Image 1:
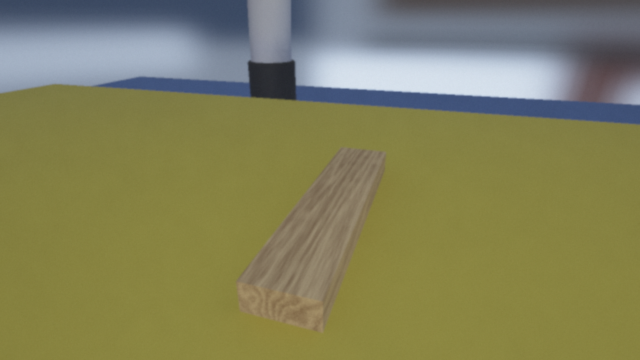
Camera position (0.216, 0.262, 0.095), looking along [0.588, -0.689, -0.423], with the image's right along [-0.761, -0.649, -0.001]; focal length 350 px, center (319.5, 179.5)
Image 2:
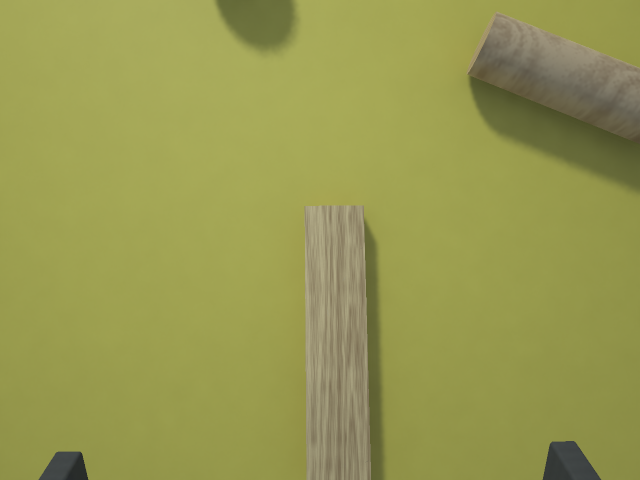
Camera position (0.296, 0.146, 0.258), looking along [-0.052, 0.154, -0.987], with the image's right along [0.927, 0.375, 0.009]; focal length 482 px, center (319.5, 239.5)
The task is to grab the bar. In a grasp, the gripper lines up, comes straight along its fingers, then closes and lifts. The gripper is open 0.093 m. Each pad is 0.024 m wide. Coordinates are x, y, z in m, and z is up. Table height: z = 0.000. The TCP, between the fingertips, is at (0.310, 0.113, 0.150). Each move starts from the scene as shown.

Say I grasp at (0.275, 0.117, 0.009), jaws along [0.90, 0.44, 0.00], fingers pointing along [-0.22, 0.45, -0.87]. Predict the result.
A finger hits the bar on the way in.

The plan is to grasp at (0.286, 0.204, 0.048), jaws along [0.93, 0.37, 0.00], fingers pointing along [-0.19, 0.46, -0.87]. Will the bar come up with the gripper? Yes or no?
No

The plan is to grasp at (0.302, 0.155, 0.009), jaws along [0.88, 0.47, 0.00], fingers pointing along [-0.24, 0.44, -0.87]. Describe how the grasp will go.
It's held firmly, and lifts cleanly.

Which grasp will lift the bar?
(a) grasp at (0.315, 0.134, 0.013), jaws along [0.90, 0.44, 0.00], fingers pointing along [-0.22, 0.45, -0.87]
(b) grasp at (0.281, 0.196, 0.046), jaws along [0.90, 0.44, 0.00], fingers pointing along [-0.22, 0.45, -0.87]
(a)

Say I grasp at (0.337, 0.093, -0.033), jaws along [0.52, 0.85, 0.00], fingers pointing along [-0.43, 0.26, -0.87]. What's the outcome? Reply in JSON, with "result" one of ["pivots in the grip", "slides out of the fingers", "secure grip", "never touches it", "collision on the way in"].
{"result": "collision on the way in"}
